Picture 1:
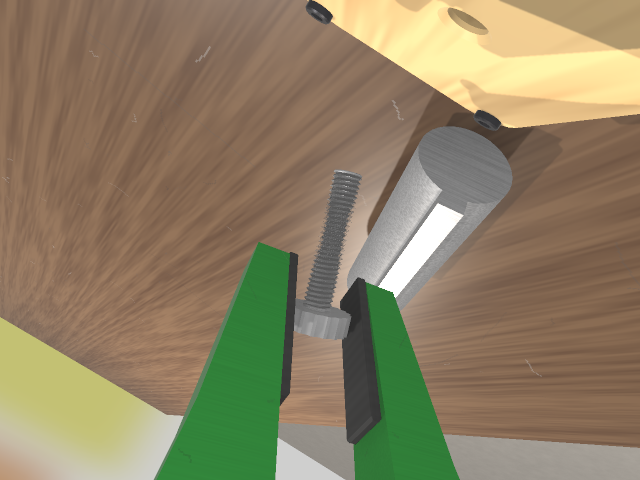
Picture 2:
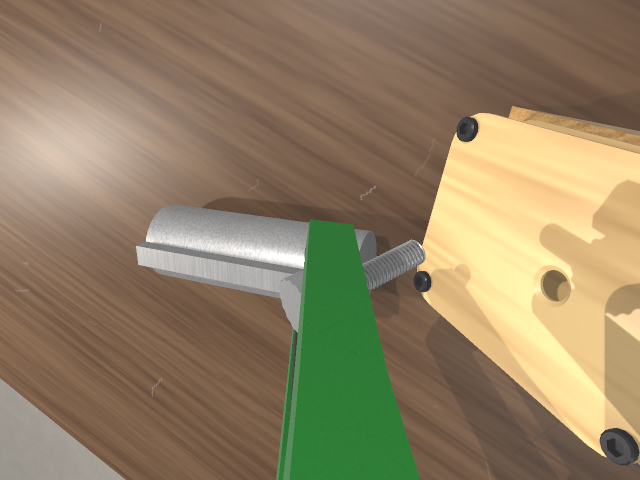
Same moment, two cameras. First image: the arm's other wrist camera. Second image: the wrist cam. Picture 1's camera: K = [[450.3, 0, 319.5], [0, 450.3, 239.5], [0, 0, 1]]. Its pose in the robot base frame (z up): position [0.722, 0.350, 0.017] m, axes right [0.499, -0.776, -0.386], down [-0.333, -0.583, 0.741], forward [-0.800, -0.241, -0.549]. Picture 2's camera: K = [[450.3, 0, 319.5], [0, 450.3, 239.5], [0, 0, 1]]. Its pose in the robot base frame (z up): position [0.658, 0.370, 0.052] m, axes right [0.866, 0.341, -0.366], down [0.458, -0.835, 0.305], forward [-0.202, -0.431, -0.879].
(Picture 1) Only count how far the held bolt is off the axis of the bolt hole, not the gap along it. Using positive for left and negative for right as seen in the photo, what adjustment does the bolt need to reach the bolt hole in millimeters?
-3.9 mm
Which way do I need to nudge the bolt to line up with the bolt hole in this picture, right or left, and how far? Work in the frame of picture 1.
Right, 3.9 mm
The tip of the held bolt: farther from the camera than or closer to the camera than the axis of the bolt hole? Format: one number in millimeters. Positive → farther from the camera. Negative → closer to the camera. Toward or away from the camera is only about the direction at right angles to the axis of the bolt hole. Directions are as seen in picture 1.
14.2
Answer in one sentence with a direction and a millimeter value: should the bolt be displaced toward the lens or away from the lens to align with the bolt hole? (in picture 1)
It should be displaced 14.2 mm toward the lens.
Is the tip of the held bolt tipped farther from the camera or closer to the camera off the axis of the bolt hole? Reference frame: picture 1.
farther
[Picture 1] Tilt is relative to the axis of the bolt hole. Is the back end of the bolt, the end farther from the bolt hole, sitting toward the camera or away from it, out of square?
Toward the camera
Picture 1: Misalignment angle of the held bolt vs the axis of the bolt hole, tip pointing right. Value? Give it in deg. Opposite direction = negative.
-18
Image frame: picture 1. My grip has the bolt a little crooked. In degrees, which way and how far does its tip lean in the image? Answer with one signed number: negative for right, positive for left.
18°
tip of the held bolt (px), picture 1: (348, 172)
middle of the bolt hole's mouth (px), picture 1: (464, 26)
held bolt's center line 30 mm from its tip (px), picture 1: (313, 318)
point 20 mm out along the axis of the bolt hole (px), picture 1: (394, 138)
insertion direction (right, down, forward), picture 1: [0.52, -0.84, -0.18]
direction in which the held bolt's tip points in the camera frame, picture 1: [0.23, -0.97, -0.02]
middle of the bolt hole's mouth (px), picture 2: (551, 286)
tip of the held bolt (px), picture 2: (416, 251)
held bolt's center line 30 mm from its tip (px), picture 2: (305, 308)
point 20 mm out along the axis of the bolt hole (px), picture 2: (487, 292)
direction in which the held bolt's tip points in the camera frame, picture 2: [0.82, -0.36, 0.44]
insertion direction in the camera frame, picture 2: [0.90, -0.02, 0.44]
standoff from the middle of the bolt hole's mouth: 29.0 mm
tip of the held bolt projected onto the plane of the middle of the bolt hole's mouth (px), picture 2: (508, 248)
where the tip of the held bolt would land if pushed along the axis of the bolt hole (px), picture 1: (429, 39)
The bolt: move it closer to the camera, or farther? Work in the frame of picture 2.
Closer
